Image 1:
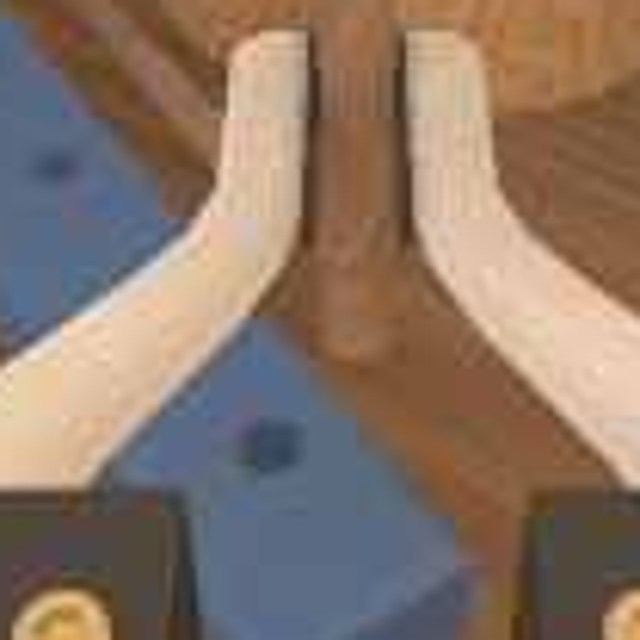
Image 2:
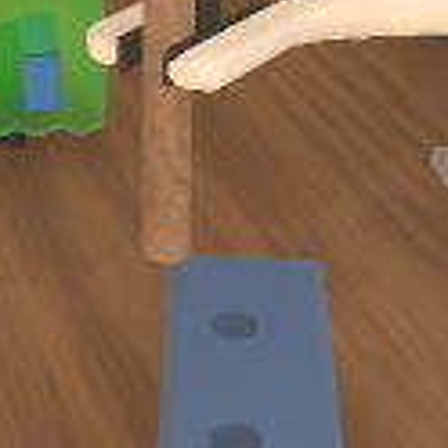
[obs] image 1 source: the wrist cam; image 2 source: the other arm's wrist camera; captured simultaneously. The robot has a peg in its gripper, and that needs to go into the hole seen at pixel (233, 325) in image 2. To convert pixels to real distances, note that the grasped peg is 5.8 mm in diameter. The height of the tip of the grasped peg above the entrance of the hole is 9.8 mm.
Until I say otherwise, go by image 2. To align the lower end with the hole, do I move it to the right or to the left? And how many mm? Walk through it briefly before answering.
Lower end at (165, 251), hole at (233, 325)
Gap along the axis ≈ 9.8 mm
Pushed straight in, it lands at (164, 318)
Its miss has a component of 69.4 px to the left
Scale that way ≈ 8.07 px/mm
Offset = 69.4 / 8.07 = 8.6 mm
So: right, 8.6 mm
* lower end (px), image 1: (356, 336)
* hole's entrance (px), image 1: (271, 445)
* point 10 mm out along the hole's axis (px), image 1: (266, 369)
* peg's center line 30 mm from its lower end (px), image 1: (356, 53)
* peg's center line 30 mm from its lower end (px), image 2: (168, 25)
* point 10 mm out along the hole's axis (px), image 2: (236, 256)
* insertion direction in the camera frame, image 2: [0.02, 0.91, 0.41]
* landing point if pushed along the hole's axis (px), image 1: (356, 410)

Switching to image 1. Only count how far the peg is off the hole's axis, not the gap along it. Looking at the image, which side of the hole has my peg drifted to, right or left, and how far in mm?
Right, 7.9 mm

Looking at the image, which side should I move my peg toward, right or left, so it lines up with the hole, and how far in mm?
Left, 7.9 mm
